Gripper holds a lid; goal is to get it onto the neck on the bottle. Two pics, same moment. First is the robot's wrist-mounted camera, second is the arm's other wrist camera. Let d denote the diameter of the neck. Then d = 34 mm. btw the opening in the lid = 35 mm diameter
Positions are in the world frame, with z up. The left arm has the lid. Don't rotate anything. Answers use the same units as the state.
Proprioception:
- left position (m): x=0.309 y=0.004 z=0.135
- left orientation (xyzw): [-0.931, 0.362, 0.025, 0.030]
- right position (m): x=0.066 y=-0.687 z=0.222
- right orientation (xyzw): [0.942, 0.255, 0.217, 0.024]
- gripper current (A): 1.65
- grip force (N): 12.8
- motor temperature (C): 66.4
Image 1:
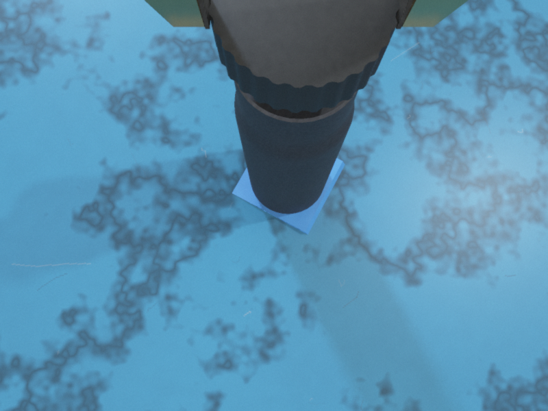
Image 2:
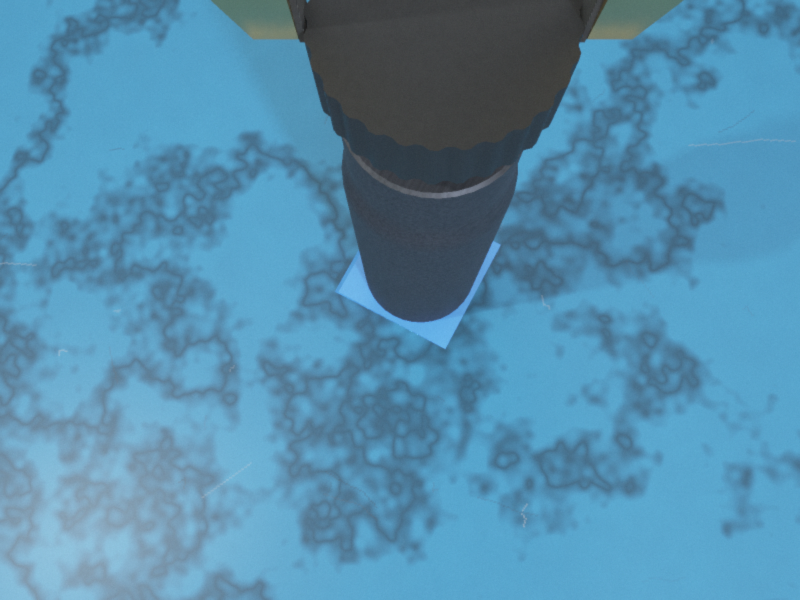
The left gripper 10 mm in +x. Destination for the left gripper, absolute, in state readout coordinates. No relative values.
x=0.319 y=0.004 z=0.135
